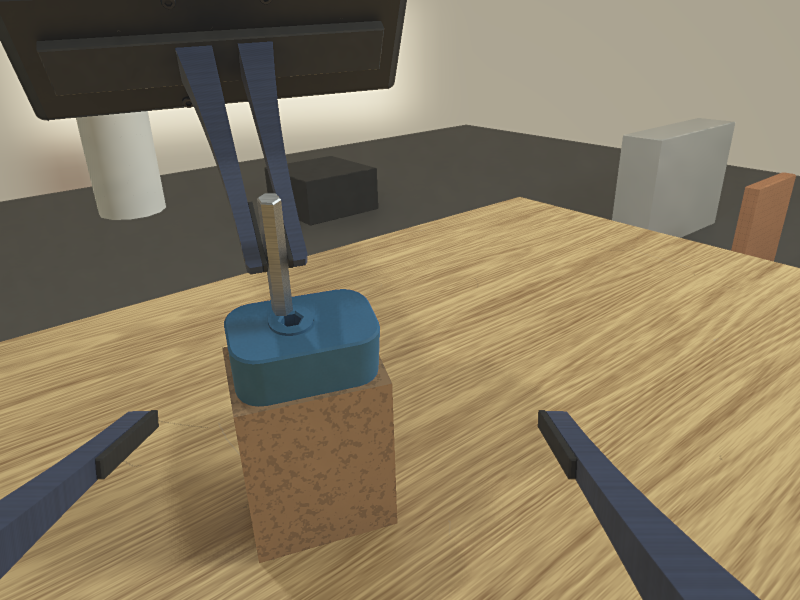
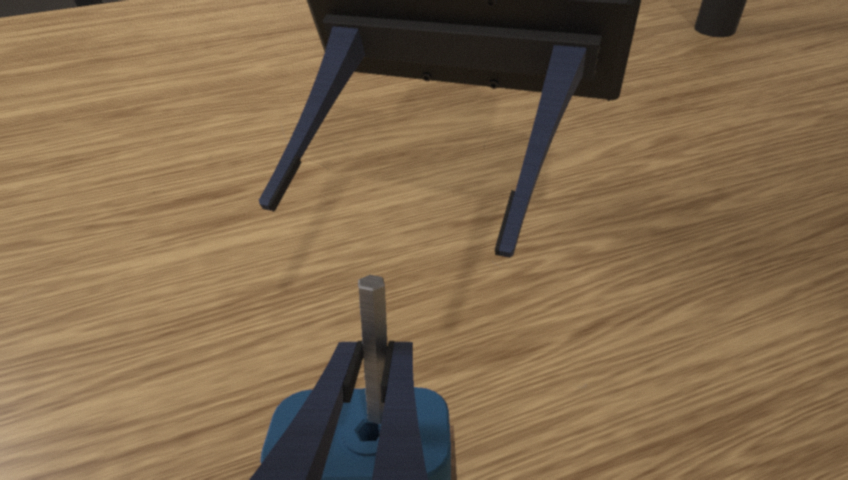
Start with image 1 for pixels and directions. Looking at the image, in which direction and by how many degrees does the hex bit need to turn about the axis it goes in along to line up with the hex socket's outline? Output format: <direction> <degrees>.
counterclockwise 19.6
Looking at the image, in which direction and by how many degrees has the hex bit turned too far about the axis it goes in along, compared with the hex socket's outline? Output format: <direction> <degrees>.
clockwise 19.6
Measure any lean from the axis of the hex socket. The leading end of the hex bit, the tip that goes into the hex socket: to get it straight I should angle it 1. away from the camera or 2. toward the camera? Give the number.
2
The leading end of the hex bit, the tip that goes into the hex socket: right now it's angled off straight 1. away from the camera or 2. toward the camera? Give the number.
1
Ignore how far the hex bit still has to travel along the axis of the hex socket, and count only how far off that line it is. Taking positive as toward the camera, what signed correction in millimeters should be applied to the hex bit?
-1.1 mm
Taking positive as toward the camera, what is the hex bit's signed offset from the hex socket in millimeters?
+1.1 mm
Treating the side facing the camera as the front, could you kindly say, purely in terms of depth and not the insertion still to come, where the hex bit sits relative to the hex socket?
In front of it
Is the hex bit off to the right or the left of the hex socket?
It's off to the left.
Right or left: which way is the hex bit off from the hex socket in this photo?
It's off to the left.
